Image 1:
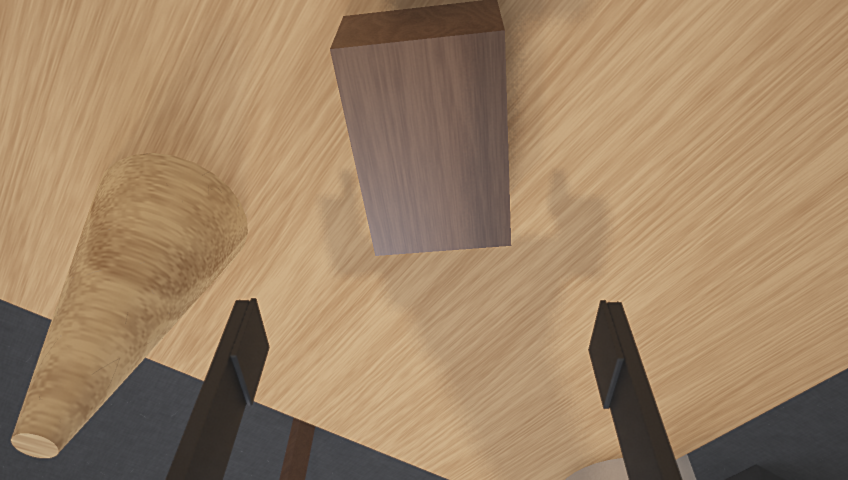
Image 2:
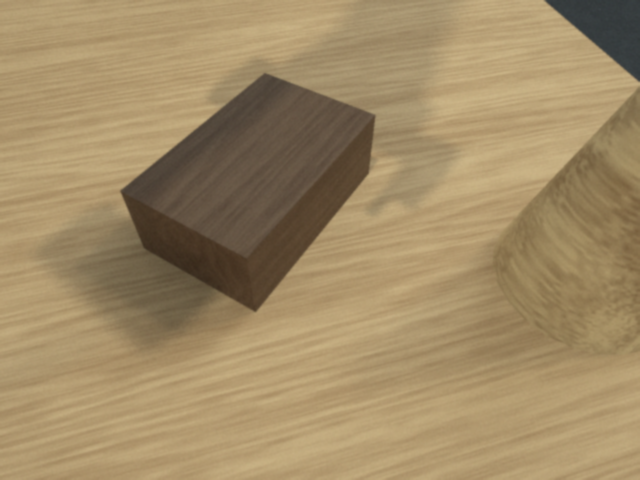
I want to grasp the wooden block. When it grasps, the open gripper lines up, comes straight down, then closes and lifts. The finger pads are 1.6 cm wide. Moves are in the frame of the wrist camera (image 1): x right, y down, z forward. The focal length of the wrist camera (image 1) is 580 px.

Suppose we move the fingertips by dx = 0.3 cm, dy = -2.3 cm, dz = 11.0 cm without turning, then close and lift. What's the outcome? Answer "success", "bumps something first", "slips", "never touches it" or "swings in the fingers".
slips

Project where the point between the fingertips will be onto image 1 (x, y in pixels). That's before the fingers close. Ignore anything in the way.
(433, 228)
